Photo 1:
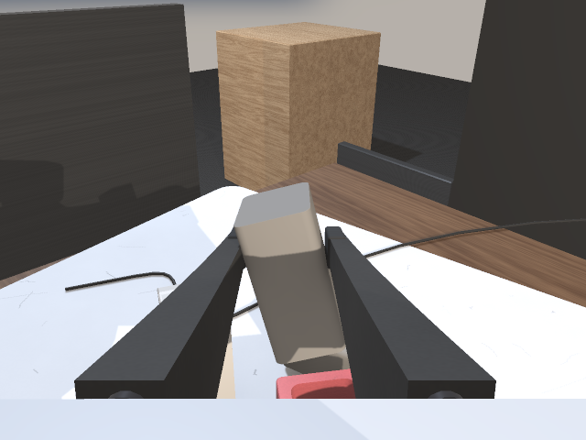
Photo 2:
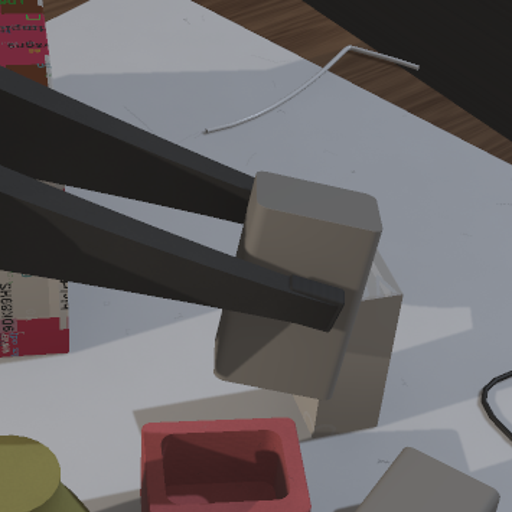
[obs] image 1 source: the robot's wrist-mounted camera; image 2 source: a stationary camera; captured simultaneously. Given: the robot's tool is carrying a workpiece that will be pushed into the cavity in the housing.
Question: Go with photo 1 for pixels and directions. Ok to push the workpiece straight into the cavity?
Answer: Not yet. Swing the workpiece's top 16 deg to the right and 7 deg toward the viewer, pivoting on its leading end. Twist it 9 deg anticlockwise, as seen from its top. Move the workpiece 9.7 mm to the right and 9.8 mm toward the viewer. Then push it straight in.
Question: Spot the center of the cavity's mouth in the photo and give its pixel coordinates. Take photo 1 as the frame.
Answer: (331, 416)
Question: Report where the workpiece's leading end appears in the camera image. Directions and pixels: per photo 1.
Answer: (309, 331)
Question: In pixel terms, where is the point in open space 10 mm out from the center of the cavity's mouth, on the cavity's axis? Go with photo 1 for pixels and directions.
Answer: (333, 397)
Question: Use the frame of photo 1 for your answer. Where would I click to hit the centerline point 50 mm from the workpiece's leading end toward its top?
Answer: (273, 203)
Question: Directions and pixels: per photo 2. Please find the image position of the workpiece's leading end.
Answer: (272, 368)
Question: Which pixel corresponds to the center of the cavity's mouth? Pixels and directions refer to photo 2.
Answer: (225, 466)
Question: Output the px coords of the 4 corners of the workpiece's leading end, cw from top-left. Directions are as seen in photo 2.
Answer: (214, 335), (327, 357), (332, 402), (213, 379)
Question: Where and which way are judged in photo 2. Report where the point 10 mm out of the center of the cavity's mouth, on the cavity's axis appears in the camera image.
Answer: (227, 442)
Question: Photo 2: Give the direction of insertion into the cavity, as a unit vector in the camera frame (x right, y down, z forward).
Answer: [-0.10, 0.70, 0.71]
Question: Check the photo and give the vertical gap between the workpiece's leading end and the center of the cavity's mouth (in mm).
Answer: 31.7 mm
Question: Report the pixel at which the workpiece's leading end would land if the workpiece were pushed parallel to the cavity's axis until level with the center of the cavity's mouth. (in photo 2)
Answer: (263, 446)
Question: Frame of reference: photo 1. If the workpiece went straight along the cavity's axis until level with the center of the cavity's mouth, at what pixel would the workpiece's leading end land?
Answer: (307, 393)
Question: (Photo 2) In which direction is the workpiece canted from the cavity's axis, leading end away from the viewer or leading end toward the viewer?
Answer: Toward
